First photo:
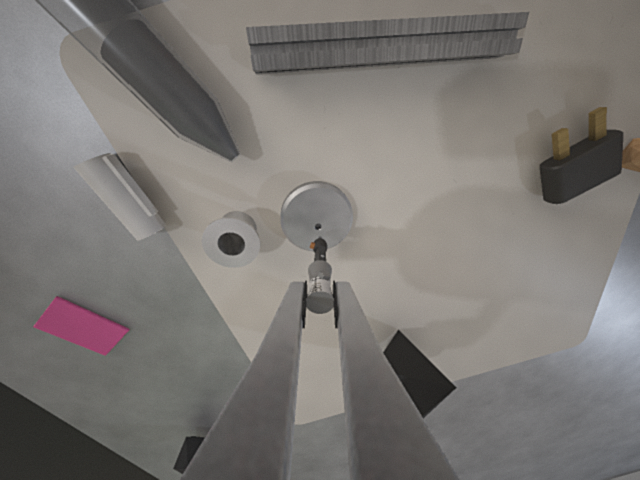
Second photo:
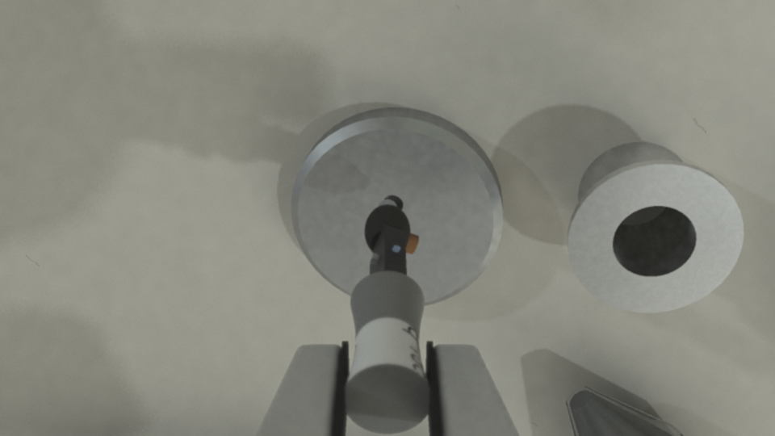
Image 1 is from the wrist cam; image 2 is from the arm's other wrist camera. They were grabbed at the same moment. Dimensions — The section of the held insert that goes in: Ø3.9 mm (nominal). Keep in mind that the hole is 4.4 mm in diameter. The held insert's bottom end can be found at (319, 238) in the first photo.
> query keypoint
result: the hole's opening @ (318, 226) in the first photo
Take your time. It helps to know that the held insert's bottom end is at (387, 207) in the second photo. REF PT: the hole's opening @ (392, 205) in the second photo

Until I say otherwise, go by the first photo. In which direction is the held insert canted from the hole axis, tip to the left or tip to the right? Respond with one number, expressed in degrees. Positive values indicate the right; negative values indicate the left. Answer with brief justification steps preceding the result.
Tip at (319, 238)
50 mm back along its center line: (319, 291)
If it were straight, that would be at (333, 292)
The difference has a component of 13.4 px to the left
At about 2.34 px/mm, that's 13.4 / 2.34 = 5.7 mm
Its tail end leans asin(5.7 / 50) = 7° that way, so its tip points to the right
=> 7
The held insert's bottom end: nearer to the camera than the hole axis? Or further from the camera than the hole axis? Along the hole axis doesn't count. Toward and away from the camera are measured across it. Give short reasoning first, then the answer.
The first photo: tip at (319, 238), hole at (318, 226)
The second photo: tip at (387, 207), hole at (392, 205)
Let g be the gap along the axis, d the offset away from the first photo's camera, and s the offset to the right in the first photo
s ≈ -0.9 mm
In the first photo it looks 7.3 mm out along the axis: 0.43 g + 0.91 d + 0.01 s = 7.3
In the second photo it looks 0.7 mm out along the axis: 0.44 g - 0.8 d + 0.4 s = 0.7
Solving: g = 9.2 mm, d = 3.7 mm
=> further
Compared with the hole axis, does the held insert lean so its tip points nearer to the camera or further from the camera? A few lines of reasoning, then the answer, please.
If it were straight, the held insert would be seen about 28° from end-on
It's seen about 27° from end-on
Its tail end leans 28 - 27 = 1° nearer to the camera, so its tip points further from the camera
=> further
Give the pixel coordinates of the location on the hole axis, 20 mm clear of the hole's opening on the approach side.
(322, 241)
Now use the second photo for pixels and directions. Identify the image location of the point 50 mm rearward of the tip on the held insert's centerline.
(387, 366)
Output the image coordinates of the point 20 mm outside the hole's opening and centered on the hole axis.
(380, 251)
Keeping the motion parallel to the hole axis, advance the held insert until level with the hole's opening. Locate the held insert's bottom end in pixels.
(392, 188)
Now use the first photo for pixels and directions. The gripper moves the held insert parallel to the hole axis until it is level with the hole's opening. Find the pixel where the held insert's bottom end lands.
(318, 232)
